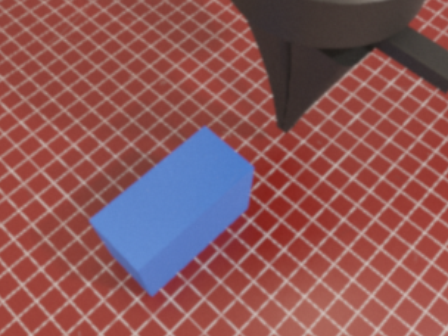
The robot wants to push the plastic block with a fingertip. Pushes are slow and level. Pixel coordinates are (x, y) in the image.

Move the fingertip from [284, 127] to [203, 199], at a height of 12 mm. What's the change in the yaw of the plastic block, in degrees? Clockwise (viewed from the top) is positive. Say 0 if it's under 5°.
0
